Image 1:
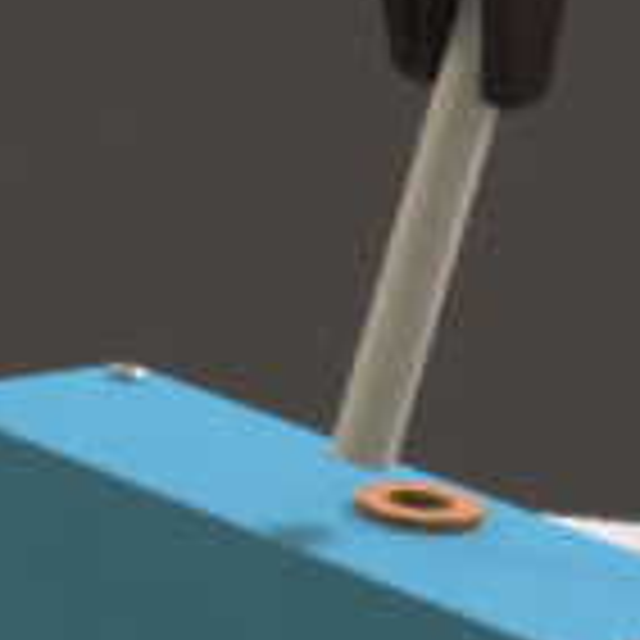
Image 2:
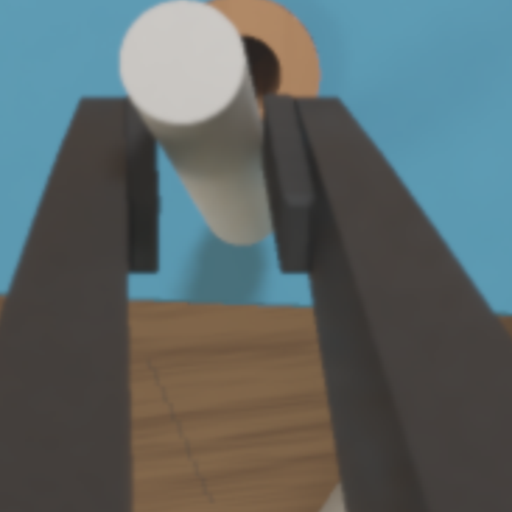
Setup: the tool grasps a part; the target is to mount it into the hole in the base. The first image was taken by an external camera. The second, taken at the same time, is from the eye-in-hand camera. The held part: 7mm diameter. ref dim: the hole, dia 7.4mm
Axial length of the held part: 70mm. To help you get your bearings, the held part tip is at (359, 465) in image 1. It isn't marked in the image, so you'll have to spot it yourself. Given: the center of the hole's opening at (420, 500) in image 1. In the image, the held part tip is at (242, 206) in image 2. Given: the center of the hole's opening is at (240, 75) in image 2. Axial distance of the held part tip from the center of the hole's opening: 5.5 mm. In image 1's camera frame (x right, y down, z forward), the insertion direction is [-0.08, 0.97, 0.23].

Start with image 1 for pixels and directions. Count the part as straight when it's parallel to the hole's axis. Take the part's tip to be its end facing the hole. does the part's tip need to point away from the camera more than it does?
yes

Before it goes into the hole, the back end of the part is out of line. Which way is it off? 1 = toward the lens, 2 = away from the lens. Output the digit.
2
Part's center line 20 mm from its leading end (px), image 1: (410, 289)
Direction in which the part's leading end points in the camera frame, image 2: [0.11, 0.21, 0.97]
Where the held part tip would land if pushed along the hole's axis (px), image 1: (353, 513)
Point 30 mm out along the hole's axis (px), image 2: (248, 138)
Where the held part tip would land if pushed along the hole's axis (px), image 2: (241, 192)

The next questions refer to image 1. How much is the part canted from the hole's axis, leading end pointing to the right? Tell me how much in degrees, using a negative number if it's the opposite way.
-9

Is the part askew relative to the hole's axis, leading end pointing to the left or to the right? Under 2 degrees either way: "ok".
Left
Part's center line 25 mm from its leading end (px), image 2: (226, 169)
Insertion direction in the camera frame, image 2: [0.04, -0.12, 0.99]

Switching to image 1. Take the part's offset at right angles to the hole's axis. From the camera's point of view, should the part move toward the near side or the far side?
Toward the far side.

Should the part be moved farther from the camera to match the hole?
Yes
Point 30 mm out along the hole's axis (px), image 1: (452, 236)

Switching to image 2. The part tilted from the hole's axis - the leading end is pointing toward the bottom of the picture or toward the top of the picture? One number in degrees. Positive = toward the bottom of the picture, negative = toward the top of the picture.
19

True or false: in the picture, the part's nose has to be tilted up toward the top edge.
True

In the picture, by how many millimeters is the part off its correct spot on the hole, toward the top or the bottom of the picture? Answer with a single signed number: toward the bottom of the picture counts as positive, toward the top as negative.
+10.9 mm
